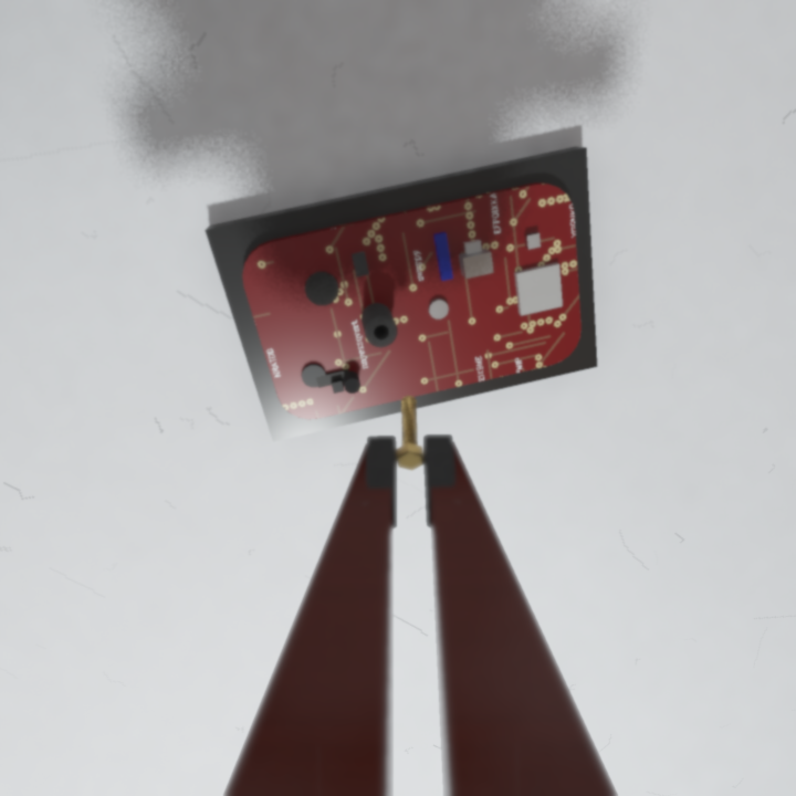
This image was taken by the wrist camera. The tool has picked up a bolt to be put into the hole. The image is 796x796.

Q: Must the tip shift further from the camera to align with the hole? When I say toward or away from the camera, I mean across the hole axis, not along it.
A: No
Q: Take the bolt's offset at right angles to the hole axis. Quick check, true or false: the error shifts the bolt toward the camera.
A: False
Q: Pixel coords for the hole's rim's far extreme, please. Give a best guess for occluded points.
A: (383, 339)
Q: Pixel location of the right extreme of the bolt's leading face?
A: (416, 399)
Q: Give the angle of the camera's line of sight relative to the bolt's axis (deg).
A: 42
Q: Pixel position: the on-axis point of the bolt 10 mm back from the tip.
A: (409, 436)
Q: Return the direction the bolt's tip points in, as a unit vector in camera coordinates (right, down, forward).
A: [0.00, -0.67, 0.74]
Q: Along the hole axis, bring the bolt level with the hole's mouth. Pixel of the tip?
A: (398, 371)
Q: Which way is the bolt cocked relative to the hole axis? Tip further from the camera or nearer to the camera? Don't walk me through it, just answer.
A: Nearer
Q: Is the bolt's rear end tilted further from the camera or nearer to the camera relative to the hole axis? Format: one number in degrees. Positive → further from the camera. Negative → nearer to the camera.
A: 15
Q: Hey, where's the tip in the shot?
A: (408, 400)
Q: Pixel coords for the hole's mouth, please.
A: (381, 332)
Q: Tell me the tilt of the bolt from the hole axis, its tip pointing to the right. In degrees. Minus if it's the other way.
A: 12
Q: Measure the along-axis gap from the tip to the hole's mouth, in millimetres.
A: 16
